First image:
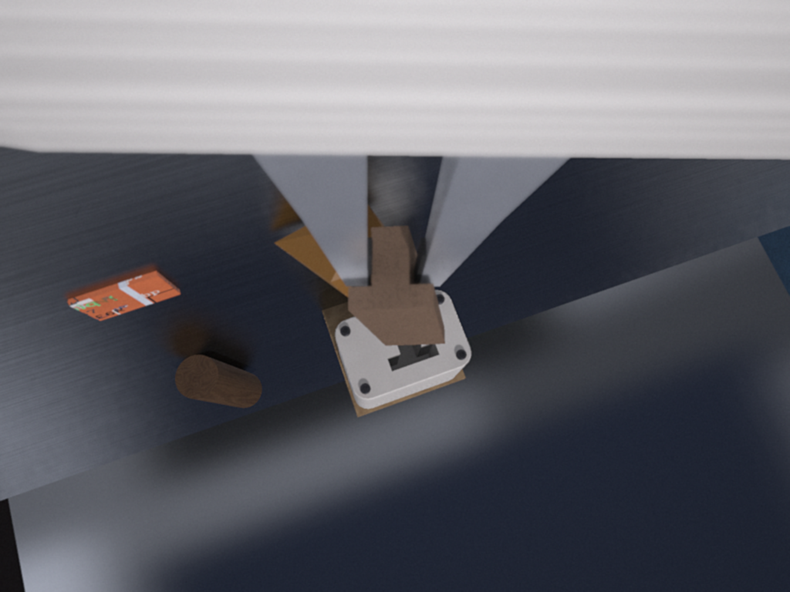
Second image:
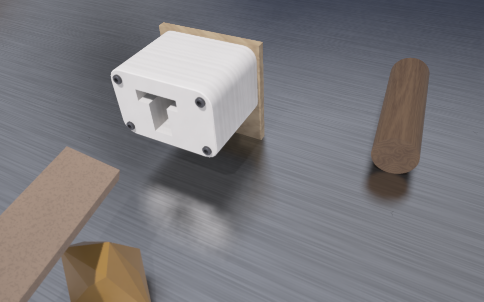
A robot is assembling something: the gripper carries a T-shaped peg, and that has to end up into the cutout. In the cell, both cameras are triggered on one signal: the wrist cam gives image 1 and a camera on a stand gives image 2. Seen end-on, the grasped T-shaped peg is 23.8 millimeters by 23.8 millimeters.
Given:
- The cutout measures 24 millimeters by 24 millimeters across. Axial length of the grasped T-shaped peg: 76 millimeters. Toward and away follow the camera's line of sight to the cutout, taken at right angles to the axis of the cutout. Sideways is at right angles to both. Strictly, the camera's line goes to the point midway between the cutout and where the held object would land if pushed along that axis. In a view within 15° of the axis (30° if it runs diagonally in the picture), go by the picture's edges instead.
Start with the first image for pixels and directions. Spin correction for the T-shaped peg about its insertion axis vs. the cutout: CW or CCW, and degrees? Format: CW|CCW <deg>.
CCW 19
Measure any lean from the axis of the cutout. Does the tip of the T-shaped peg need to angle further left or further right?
Further left
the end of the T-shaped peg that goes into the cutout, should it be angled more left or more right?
left
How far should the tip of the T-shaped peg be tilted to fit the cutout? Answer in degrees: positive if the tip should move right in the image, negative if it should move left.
-9°
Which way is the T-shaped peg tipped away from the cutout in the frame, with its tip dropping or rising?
rising
